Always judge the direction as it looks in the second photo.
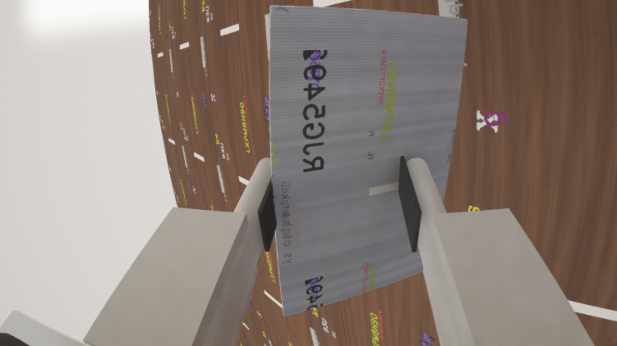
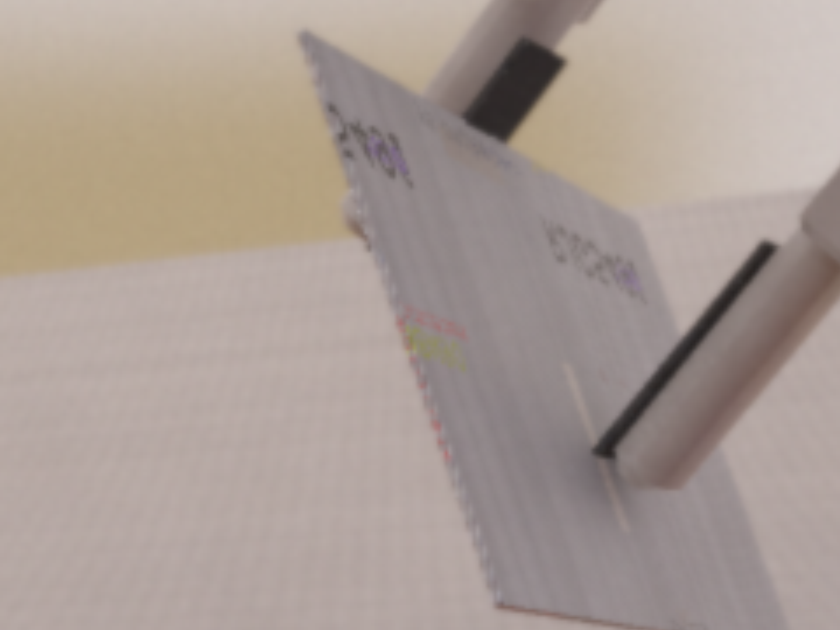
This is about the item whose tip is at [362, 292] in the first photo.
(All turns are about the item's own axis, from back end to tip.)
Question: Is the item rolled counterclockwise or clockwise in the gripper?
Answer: Clockwise
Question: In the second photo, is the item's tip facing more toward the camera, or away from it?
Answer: Toward
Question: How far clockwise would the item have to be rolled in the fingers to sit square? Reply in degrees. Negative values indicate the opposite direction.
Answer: -27
